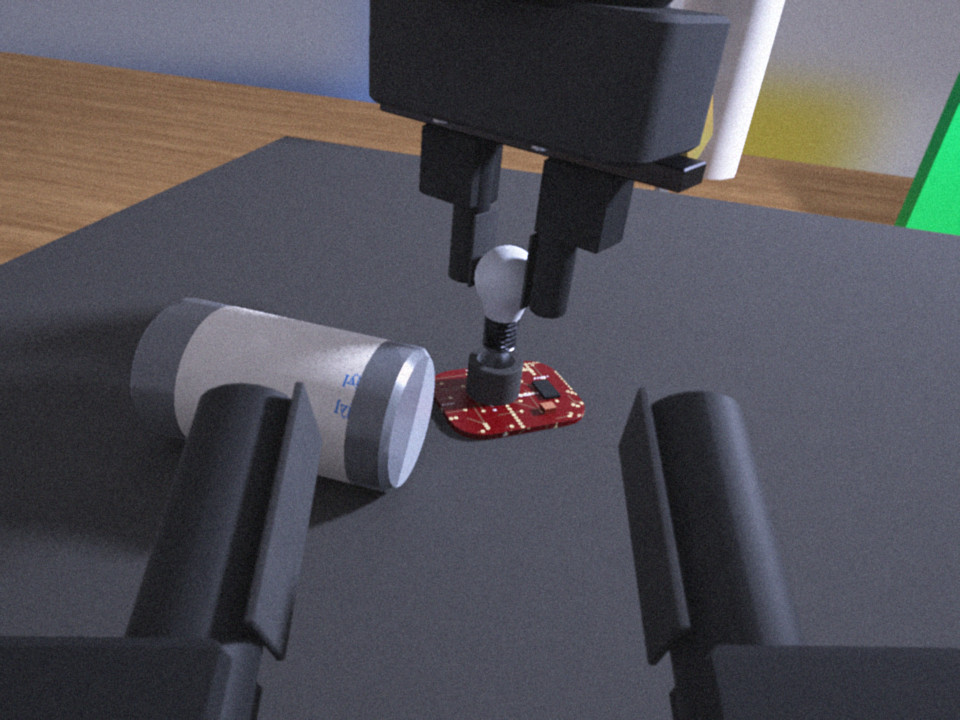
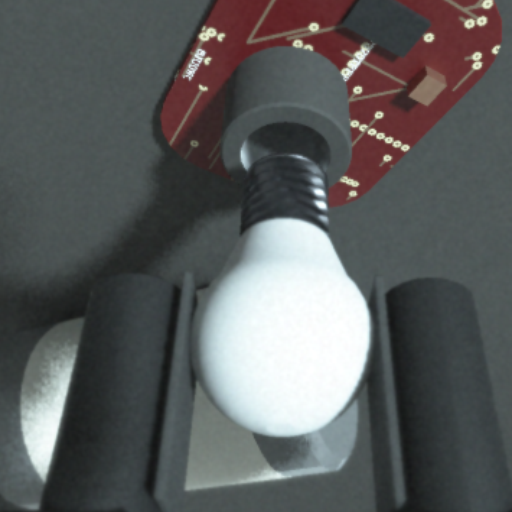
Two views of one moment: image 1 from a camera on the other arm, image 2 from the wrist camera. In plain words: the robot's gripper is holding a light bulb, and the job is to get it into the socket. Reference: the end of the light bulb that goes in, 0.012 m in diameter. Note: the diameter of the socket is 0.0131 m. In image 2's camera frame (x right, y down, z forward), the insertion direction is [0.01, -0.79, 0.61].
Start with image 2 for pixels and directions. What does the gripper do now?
It's lined up and straight, so push it straight in.
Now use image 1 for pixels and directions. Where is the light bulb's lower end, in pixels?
(498, 345)
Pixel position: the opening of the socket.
(496, 359)
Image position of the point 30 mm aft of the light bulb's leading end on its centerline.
(508, 264)
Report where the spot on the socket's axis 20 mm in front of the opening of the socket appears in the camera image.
(502, 307)
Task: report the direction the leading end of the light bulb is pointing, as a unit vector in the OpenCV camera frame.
[-0.09, 0.86, 0.51]
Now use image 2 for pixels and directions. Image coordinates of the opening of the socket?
(285, 156)
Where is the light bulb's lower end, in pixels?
(285, 181)
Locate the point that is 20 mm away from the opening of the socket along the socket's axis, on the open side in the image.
(284, 268)
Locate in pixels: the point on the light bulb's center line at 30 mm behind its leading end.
(281, 379)
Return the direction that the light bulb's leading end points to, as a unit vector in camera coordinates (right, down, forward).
[0.01, -0.79, 0.61]
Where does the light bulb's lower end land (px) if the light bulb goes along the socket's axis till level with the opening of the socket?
(286, 154)
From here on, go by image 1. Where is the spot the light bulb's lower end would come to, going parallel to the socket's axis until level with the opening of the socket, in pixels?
(497, 358)
